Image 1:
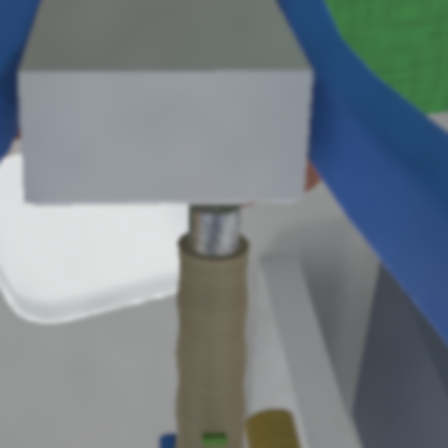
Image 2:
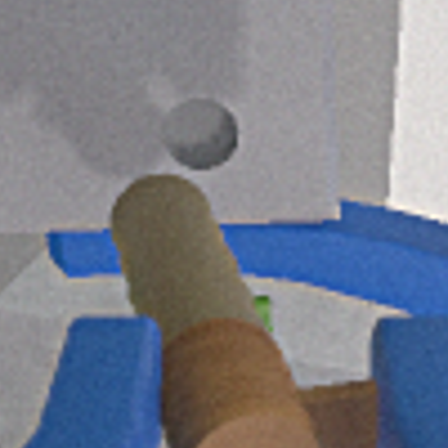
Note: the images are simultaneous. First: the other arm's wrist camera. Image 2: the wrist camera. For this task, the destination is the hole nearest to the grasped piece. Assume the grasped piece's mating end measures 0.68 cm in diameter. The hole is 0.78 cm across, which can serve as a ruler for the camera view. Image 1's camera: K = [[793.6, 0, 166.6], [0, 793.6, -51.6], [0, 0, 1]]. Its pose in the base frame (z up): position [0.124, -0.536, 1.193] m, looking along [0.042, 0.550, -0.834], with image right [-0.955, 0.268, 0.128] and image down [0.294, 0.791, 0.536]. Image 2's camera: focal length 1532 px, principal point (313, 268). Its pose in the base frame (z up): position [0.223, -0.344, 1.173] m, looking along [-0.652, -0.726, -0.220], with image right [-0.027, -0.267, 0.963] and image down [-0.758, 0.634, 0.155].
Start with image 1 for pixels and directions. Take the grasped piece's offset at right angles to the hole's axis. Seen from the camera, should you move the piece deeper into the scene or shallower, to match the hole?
Shallower
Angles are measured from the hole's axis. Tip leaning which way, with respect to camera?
Away from the camera.
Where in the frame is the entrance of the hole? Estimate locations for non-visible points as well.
(193, 144)
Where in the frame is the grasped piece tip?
(213, 205)
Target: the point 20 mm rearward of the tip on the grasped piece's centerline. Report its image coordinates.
(211, 350)
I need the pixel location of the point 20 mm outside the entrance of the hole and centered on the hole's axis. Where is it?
(189, 283)
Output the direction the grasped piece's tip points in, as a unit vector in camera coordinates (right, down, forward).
[0.01, -1.00, -0.08]
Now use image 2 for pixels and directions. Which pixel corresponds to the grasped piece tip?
(154, 204)
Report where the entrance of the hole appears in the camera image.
(200, 134)
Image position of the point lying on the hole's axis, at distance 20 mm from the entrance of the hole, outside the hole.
(191, 201)
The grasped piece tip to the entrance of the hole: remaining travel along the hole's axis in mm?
11.3 mm
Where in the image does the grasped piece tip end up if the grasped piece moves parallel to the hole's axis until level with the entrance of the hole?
(161, 166)
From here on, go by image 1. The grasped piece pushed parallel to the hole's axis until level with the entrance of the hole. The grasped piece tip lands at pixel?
(216, 127)
